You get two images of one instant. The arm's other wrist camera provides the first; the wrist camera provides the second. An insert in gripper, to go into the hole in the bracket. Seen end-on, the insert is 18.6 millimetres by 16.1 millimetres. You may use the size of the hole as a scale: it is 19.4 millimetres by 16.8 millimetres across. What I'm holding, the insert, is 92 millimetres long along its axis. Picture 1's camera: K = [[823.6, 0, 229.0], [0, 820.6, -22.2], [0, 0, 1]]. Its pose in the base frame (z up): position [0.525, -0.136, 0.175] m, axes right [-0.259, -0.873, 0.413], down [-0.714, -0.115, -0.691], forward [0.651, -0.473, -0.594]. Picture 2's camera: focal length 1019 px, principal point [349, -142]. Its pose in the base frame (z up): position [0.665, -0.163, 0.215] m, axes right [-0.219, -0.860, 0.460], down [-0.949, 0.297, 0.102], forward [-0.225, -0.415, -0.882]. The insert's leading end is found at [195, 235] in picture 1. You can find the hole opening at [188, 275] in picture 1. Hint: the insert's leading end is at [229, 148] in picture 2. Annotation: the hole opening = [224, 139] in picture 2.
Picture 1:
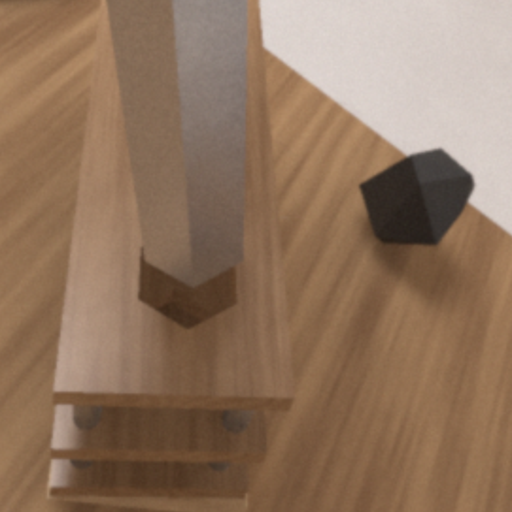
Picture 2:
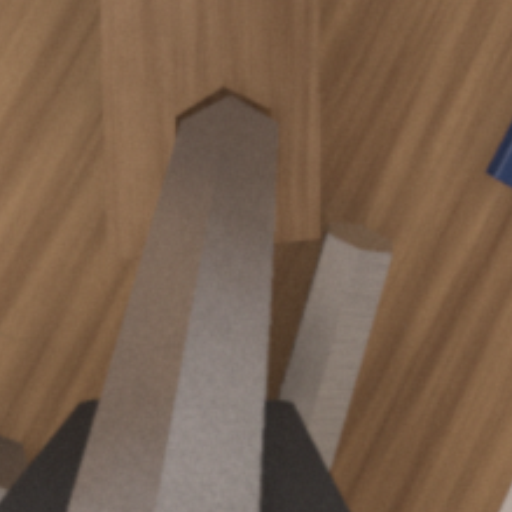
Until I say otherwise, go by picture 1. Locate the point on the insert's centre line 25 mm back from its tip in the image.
[189, 147]

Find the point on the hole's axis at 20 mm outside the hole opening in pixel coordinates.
[203, 210]

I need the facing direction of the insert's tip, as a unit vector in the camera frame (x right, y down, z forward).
[0.00, 0.73, 0.68]

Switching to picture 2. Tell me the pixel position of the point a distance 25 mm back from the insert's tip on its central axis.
[217, 223]

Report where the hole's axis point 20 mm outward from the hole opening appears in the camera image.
[235, 188]

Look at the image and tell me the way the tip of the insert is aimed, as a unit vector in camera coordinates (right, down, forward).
[-0.05, -0.14, 0.99]

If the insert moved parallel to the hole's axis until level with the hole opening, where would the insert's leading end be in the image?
[224, 128]

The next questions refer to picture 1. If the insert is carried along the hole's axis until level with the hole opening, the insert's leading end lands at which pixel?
[188, 263]

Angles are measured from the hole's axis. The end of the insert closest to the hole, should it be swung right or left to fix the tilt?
It should be swung left.

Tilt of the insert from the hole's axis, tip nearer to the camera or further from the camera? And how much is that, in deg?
further, 4°

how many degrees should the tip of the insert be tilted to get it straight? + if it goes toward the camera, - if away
+4°

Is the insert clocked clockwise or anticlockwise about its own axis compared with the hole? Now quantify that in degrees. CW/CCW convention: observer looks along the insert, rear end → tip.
clockwise, 2°

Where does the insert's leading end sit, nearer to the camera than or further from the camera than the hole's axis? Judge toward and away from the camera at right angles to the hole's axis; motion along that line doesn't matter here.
further

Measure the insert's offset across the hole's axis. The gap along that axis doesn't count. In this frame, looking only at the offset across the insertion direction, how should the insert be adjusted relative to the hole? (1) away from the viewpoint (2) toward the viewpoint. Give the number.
2
